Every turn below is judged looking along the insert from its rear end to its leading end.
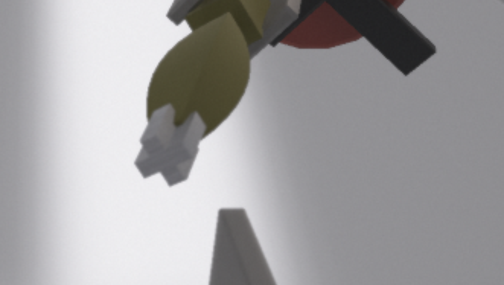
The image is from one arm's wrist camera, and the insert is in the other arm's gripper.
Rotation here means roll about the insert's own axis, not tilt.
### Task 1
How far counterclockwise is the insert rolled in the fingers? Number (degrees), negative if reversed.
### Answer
16
